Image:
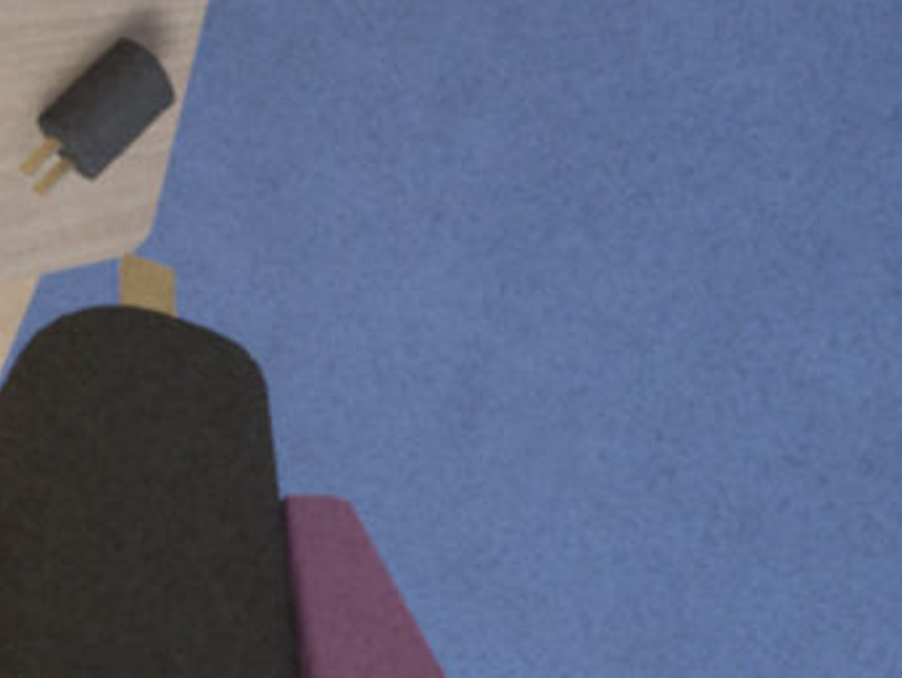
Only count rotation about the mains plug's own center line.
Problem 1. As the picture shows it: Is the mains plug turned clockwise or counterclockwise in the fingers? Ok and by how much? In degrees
24.7° clockwise

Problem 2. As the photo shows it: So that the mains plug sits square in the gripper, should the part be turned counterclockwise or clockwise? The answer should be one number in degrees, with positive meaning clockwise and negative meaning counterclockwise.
-24.7
